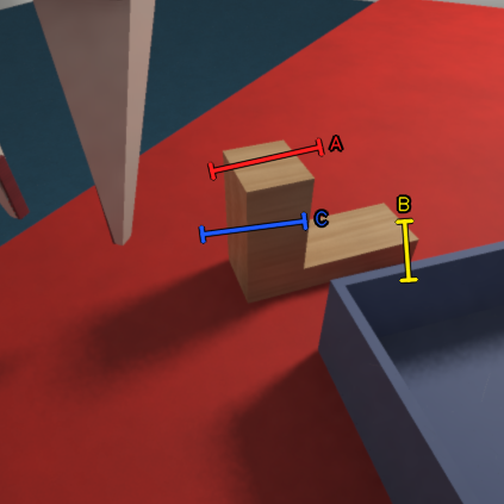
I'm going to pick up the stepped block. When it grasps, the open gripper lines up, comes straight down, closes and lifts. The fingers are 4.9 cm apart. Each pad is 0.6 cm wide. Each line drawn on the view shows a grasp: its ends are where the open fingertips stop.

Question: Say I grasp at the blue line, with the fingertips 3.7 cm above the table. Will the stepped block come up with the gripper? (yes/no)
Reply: yes
